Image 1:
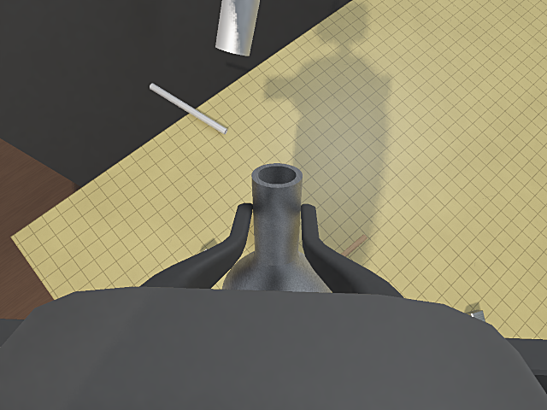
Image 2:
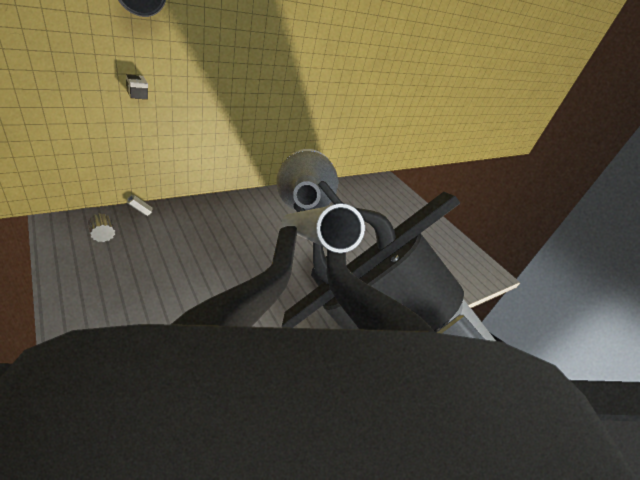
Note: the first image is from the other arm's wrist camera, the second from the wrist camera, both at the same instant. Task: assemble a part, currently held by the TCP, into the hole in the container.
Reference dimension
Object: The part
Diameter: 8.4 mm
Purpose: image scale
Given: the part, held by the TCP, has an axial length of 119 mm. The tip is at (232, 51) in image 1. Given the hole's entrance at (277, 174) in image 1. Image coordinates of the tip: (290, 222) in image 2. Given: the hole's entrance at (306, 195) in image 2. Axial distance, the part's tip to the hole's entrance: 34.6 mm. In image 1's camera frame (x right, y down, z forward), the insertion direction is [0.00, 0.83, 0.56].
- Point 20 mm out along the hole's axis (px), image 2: (306, 201)
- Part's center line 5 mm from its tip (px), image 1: (236, 28)
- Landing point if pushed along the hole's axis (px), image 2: (293, 208)
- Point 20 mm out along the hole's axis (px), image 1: (277, 109)
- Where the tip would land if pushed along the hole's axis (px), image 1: (240, 175)
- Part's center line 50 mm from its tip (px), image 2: (300, 223)
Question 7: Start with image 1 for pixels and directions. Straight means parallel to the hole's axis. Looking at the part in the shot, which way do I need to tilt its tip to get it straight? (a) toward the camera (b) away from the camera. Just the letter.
b
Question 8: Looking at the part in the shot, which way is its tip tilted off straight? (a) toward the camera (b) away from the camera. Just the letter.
a
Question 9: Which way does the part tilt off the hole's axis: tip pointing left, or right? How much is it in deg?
Left, 14°
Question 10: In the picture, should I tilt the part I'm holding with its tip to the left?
No
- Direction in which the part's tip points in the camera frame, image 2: [-0.15, -0.06, 0.99]
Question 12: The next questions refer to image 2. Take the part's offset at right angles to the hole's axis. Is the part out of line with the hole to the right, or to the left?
left
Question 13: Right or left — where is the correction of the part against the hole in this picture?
Right
